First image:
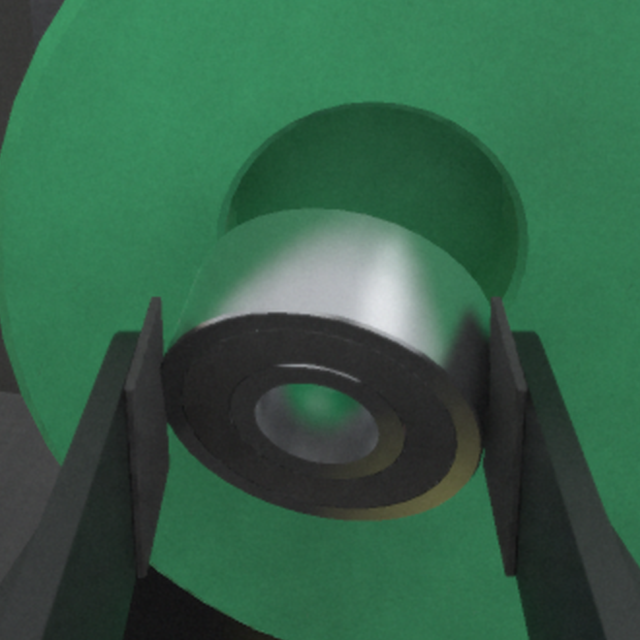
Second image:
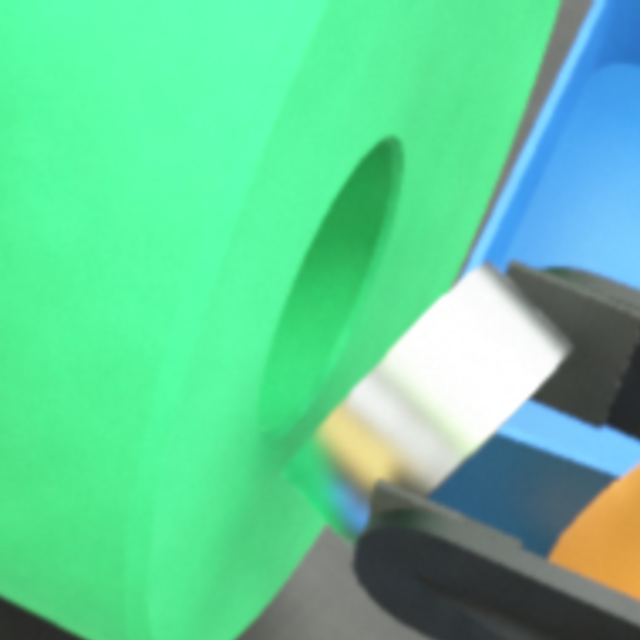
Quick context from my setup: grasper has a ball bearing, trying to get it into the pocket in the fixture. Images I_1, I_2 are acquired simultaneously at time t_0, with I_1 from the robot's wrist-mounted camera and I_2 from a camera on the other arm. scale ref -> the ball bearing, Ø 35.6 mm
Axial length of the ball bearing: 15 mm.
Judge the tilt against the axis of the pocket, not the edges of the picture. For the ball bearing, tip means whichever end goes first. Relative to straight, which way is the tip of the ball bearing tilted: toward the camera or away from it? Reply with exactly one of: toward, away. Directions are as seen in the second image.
toward
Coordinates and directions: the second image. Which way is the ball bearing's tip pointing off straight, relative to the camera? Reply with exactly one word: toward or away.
toward
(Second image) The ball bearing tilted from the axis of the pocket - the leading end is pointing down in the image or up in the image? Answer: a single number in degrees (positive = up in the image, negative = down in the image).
21
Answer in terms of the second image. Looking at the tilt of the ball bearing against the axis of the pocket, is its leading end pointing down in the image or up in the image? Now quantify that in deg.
Up, 21°
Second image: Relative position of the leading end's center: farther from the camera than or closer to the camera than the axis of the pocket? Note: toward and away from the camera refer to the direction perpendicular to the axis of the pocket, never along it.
Farther
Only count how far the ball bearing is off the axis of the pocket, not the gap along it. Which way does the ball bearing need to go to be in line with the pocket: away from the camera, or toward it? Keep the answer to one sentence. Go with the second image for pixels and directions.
It needs to go toward the camera.
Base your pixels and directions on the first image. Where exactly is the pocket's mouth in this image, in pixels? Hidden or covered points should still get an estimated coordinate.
(371, 248)
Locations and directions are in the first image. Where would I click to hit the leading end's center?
(342, 321)
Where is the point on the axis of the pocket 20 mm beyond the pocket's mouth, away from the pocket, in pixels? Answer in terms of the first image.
(377, 333)
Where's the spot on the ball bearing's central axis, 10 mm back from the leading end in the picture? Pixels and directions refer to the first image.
(325, 389)
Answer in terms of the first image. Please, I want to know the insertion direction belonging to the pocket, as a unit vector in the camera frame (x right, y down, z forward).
[0.01, -0.33, 0.94]
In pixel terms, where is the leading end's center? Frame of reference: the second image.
(382, 371)
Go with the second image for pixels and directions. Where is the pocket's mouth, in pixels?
(331, 295)
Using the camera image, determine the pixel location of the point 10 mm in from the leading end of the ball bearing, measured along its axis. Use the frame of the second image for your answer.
(438, 428)
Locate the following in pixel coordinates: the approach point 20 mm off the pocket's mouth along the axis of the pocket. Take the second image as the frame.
(478, 360)
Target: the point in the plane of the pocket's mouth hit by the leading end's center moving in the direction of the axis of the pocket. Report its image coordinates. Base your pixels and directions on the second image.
(314, 340)
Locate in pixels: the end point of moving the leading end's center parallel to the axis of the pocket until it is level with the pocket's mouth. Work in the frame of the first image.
(342, 281)
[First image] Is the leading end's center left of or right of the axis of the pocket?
Left
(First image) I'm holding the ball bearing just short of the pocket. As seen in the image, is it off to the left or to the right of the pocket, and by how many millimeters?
To the left, 4 mm
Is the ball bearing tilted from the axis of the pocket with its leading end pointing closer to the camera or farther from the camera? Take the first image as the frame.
Closer
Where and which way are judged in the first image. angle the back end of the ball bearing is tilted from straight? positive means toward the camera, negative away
-18°
